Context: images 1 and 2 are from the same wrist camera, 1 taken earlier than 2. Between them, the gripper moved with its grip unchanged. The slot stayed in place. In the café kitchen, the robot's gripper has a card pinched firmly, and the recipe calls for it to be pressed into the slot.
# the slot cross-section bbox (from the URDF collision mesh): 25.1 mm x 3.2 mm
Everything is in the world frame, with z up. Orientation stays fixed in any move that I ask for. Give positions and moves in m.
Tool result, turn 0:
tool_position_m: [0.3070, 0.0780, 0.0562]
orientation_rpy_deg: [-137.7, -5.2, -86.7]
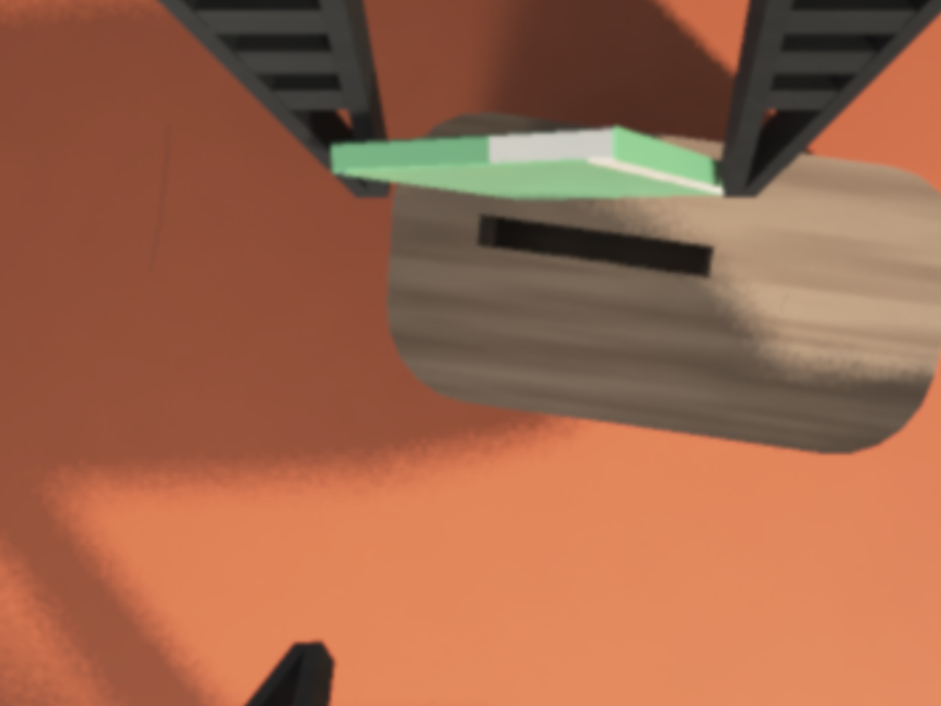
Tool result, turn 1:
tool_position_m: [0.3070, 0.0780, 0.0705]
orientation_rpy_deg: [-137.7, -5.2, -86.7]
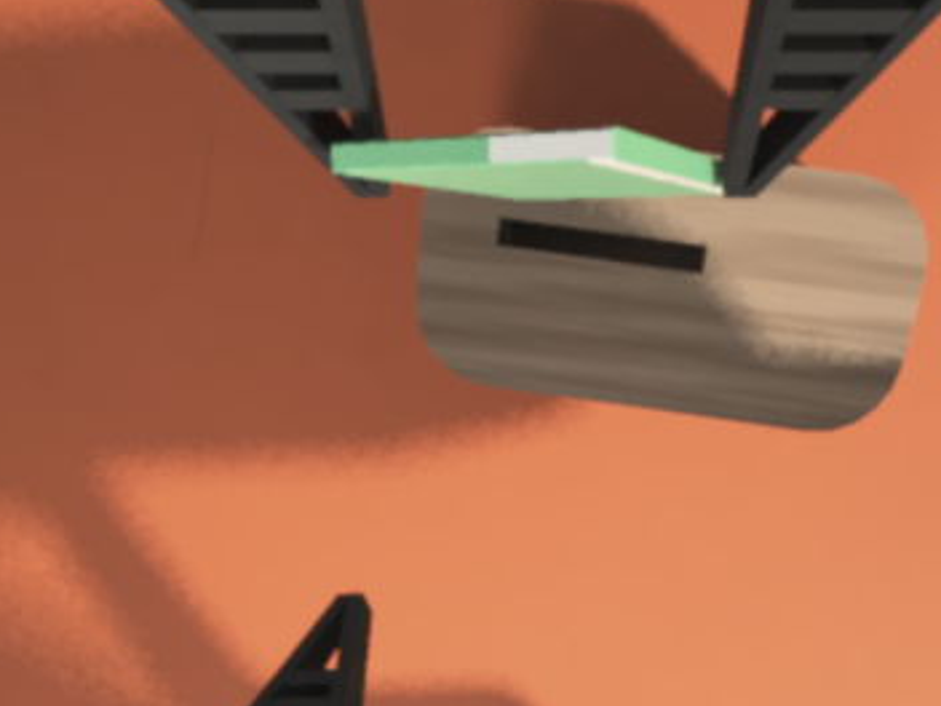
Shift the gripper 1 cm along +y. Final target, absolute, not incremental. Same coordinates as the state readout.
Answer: [0.3070, 0.0880, 0.0705]
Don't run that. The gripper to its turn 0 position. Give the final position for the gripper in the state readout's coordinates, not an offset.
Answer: [0.3070, 0.0780, 0.0562]
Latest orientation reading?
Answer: [-137.7, -5.2, -86.7]
